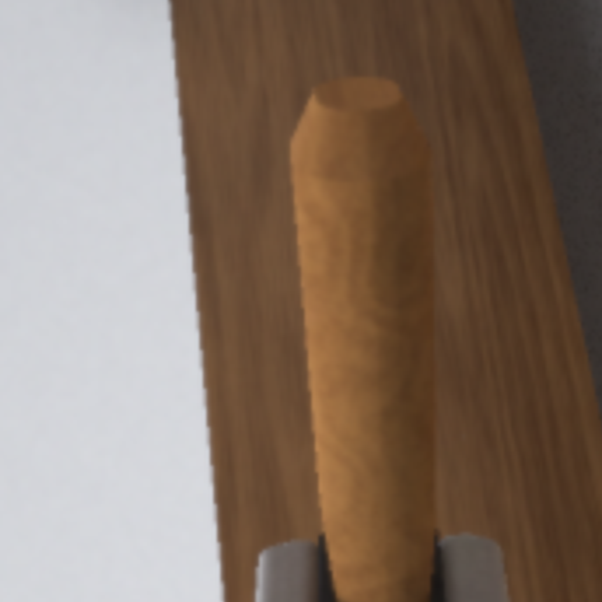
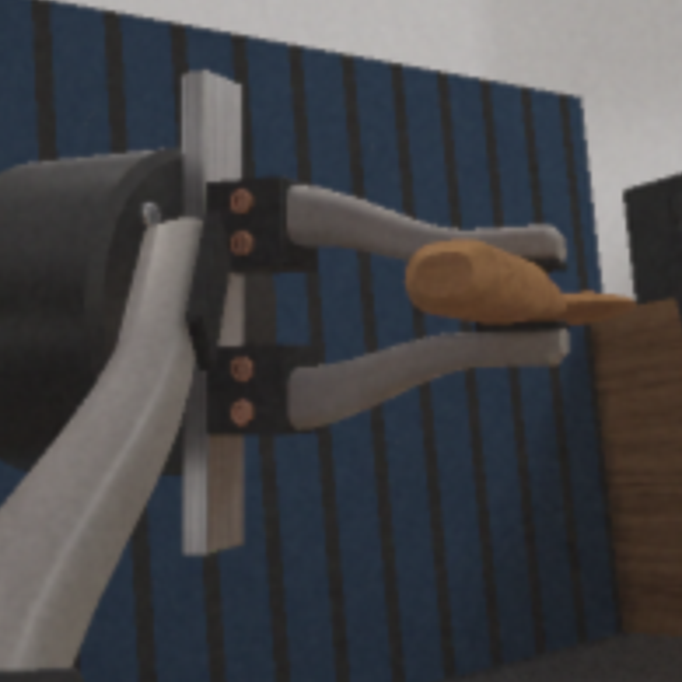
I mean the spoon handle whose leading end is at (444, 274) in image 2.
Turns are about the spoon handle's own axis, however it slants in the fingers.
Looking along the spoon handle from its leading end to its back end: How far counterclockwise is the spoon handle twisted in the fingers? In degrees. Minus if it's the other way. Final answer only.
5
